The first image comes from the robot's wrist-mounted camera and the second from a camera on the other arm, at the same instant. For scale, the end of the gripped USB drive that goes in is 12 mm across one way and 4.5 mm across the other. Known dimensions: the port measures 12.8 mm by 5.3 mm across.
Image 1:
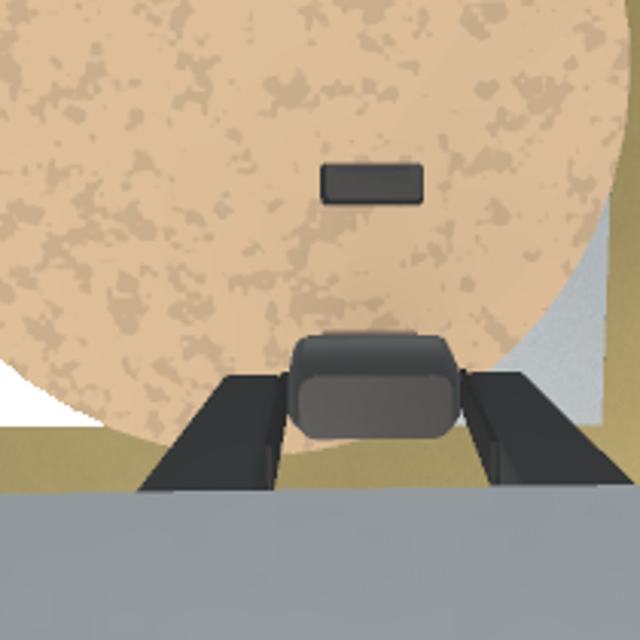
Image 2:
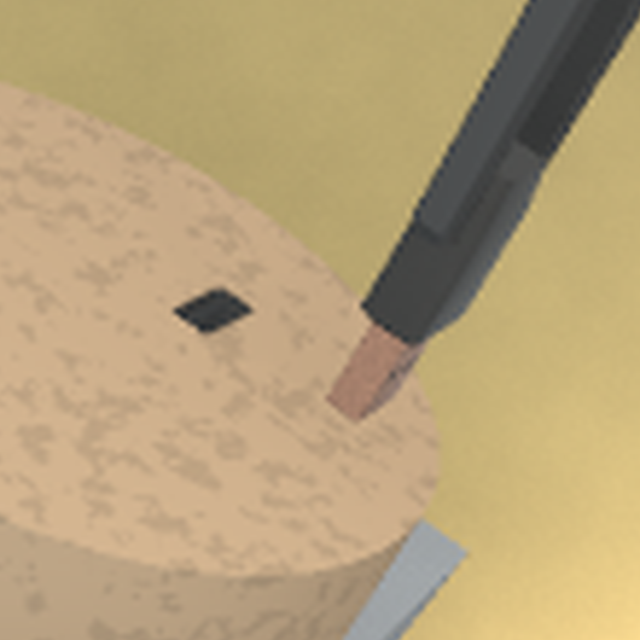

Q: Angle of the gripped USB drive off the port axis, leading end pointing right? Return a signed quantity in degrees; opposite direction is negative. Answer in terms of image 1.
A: -3
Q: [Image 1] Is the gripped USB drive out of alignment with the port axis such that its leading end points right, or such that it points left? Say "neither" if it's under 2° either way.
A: left
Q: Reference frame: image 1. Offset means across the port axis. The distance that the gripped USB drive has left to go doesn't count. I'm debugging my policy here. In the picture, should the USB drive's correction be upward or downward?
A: Upward
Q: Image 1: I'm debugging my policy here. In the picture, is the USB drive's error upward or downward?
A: Downward
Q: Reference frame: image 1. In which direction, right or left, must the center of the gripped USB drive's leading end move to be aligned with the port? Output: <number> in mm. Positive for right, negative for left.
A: 0.3
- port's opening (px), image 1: (371,184)
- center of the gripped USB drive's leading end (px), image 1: (369,347)
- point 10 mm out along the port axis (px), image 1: (369,189)
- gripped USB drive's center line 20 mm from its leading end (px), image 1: (373,380)
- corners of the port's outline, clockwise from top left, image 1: (320,163), (423,162), (423,206), (320,206)
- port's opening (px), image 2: (214,310)
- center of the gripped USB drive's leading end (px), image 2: (360,399)
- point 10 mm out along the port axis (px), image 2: (251,240)
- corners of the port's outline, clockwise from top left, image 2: (170,310), (220,285), (256,310), (206,336)
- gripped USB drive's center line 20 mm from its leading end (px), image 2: (447,255)
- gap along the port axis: 1.7 mm
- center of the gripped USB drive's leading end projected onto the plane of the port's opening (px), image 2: (353,411)
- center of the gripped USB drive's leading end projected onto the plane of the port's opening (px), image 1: (370,345)
